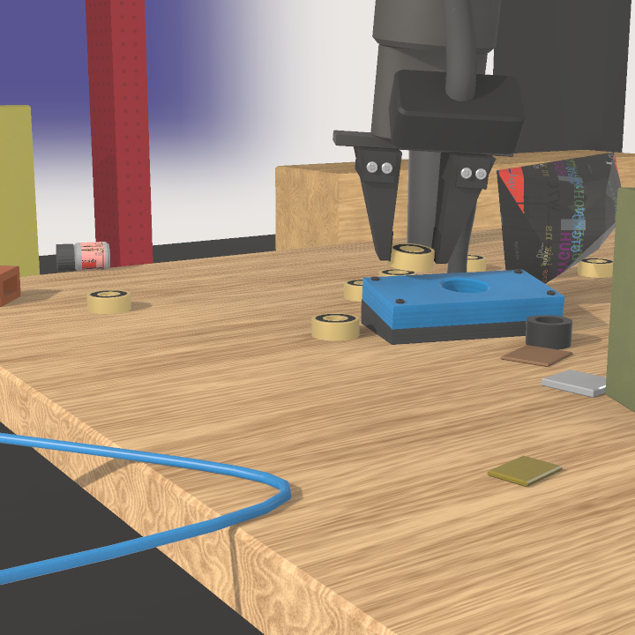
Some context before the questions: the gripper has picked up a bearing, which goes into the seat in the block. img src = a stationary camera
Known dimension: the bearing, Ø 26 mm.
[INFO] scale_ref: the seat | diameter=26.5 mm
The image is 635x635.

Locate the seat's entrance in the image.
(464, 285)

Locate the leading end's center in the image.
(410, 265)

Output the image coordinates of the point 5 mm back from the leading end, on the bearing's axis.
(411, 256)

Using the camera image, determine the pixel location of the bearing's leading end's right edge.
(433, 267)

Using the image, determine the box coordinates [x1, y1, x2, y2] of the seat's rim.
[441, 278, 488, 292]

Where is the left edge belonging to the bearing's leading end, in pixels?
(387, 262)

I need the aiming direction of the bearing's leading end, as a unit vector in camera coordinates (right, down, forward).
[-0.08, 0.95, 0.30]

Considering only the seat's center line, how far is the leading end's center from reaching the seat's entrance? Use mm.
6.1 mm

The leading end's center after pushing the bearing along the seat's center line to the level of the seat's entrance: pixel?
(409, 275)

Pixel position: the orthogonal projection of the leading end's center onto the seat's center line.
(465, 274)

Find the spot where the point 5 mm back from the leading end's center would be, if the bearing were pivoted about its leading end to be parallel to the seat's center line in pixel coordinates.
(410, 256)

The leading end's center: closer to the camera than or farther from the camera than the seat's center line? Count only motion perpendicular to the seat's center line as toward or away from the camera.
farther

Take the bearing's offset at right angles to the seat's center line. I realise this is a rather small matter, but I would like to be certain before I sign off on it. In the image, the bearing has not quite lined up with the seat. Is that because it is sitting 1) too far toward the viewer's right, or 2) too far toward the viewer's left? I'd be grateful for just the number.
2

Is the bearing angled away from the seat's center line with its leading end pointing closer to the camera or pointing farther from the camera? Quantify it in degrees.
1 degree closer

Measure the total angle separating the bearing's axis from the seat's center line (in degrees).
3
